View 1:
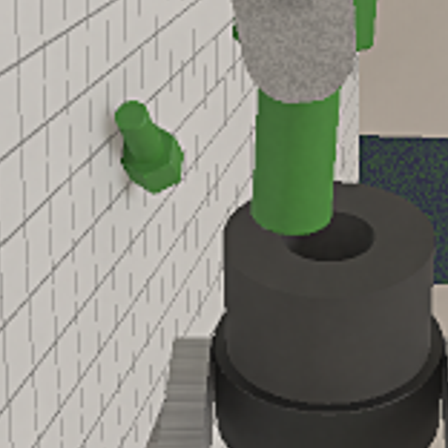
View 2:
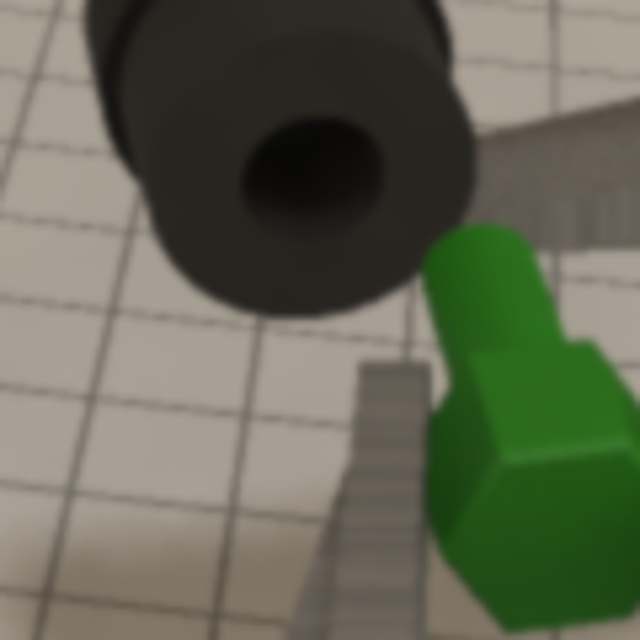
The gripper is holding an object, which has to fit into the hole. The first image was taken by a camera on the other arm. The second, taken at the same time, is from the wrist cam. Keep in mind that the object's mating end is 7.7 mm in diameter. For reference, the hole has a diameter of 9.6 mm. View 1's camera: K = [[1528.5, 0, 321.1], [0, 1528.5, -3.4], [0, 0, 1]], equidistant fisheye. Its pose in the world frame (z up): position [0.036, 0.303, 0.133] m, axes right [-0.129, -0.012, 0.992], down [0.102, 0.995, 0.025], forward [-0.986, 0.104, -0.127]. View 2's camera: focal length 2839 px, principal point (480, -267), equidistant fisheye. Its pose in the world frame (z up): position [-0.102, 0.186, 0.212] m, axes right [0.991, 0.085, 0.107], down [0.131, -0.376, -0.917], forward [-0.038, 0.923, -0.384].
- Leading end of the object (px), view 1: (290, 218)
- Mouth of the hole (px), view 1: (328, 235)
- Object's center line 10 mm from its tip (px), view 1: (297, 124)
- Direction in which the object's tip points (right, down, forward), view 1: [-0.07, 0.94, 0.34]
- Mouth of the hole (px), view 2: (313, 179)
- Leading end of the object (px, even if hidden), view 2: (478, 271)
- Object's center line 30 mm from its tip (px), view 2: (566, 535)
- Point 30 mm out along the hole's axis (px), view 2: (410, 449)
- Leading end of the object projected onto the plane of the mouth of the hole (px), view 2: (451, 207)
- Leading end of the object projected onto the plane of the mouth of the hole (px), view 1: (291, 286)
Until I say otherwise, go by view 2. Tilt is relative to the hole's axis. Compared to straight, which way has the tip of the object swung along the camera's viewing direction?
Away from the camera
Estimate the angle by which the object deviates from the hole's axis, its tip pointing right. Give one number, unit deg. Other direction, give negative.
3
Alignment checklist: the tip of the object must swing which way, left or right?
left
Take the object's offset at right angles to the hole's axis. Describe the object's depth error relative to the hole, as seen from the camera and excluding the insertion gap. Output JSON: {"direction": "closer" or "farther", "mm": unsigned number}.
{"direction": "farther", "mm": 6}
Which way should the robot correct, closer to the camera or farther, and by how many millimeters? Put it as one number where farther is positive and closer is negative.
-6 mm
